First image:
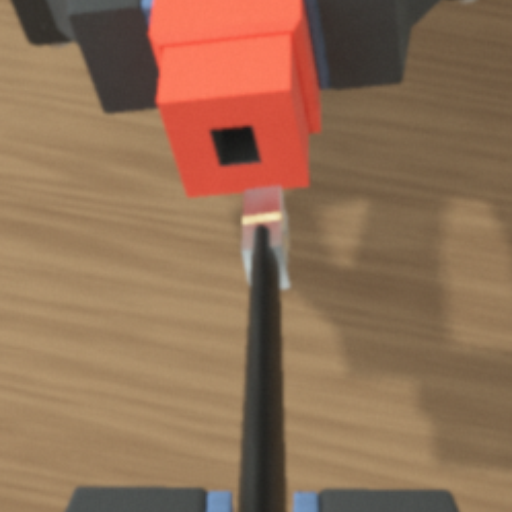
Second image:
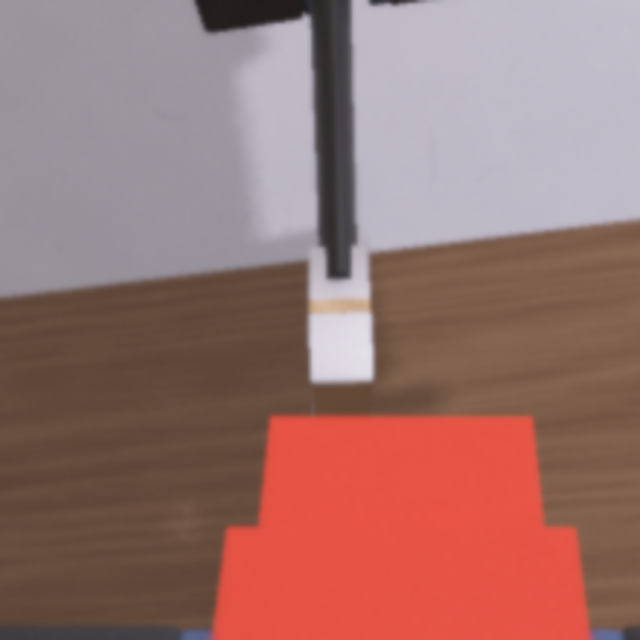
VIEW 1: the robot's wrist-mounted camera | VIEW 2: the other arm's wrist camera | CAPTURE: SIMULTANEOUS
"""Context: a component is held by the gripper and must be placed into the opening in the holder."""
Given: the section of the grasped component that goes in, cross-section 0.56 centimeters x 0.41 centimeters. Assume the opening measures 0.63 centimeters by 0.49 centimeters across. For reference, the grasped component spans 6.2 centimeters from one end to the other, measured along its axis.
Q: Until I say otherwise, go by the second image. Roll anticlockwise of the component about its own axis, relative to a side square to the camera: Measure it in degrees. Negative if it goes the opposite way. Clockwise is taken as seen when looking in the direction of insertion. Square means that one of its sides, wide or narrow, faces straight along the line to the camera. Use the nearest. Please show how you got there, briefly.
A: Across its tip, its midline runs from (312, 406) to (373, 403)
Square to the camera, that would run from (312, 406) to (373, 403)
So it's rolled about 0°
Final answer: 0
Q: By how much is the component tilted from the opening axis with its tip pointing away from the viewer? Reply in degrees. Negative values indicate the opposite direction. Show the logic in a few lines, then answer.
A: Tip at (342, 405)
30 mm back along its center line: (333, 91)
If it were straight, that would be at (354, 169)
The difference has a component of 83.8 px toward the viewer
At about 10.45 px/mm, that's 83.8 / 10.45 = 8.0 mm
Its rear end leans asin(8.0 / 30) = 15° that way, so its tip points away from the viewer
Final answer: 15
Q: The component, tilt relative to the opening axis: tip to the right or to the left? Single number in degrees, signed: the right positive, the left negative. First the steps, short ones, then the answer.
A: Tip at (342, 405)
30 mm back along its center line: (333, 91)
If it were straight, that would be at (354, 169)
The difference has a component of 21.3 px to the left
At about 12.15 px/mm, that's 21.3 / 12.15 = 1.8 mm
Its rear end leans asin(1.8 / 30) = 3° that way, so its tip points to the right
Final answer: 3
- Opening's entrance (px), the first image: (235, 146)
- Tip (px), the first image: (266, 206)
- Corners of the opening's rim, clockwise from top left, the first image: (210, 130), (251, 126), (260, 162), (220, 165)
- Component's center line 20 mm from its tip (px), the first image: (265, 322)
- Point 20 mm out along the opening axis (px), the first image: (229, 282)
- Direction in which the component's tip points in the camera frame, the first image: [0.00, -0.50, 0.87]
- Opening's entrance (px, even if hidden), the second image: (401, 522)
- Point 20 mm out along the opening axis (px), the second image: (401, 324)
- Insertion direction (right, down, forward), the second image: [0.00, 0.49, -0.87]
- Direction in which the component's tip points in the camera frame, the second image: [0.05, 0.71, -0.71]
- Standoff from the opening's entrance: 10.4 mm
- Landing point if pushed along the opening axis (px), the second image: (337, 515)
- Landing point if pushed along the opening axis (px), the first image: (267, 140)
